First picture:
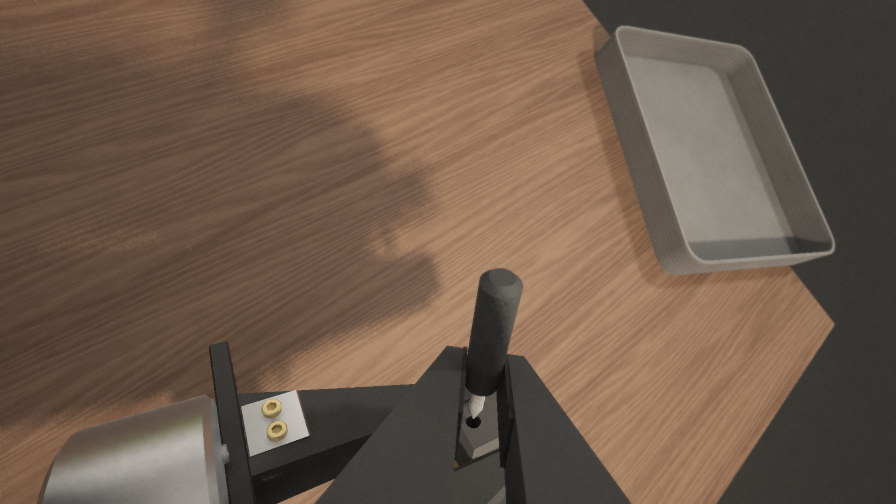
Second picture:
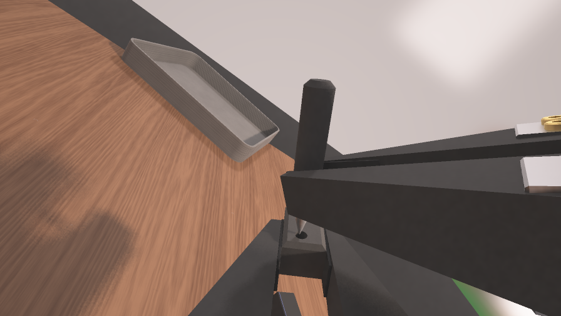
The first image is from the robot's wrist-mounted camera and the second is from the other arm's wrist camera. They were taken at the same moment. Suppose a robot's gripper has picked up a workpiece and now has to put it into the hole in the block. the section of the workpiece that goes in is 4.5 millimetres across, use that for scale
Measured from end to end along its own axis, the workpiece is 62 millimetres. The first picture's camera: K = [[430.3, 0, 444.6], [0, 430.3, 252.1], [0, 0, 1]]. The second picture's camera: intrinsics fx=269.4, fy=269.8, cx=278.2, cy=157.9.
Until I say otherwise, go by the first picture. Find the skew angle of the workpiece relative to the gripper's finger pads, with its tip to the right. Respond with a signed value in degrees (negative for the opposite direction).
0

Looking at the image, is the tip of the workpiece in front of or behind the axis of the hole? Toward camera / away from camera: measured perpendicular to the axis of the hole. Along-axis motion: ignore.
behind

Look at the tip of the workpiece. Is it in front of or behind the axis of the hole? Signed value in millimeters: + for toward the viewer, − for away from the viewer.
-1.0
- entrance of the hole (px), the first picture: [473, 420]
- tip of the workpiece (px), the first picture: [473, 417]
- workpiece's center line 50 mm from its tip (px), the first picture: [495, 311]
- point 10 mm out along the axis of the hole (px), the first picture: [476, 403]
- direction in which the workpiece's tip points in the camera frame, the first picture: [-0.07, 0.78, 0.62]
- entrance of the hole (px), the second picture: [301, 234]
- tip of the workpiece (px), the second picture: [299, 233]
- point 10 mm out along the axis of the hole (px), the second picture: [304, 214]
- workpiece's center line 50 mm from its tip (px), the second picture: [315, 114]
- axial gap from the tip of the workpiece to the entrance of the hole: 0.2 mm
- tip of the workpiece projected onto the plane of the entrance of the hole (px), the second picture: [299, 233]
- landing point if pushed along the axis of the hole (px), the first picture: [473, 418]

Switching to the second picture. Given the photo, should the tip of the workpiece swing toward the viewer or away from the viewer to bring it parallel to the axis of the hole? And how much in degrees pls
0°
